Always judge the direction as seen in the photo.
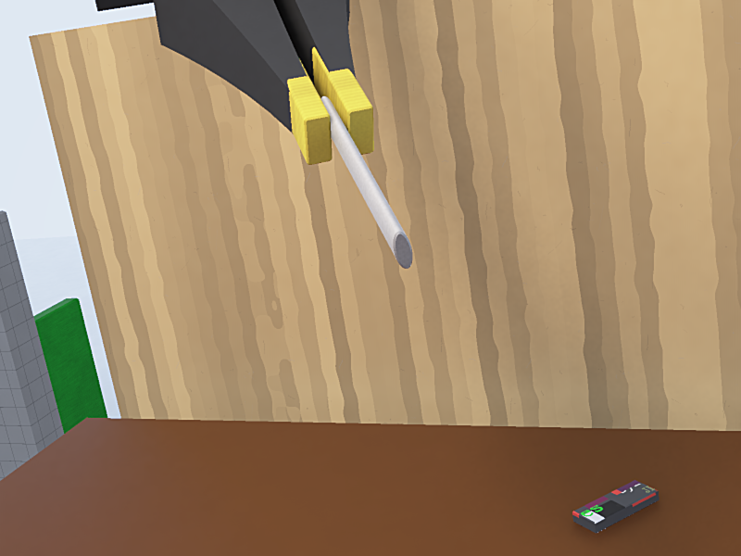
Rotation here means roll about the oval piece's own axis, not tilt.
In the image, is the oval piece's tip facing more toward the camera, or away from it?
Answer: Toward
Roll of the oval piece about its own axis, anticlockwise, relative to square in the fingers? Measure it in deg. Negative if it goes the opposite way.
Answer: 12
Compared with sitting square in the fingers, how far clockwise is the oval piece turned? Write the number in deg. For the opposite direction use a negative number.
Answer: -12
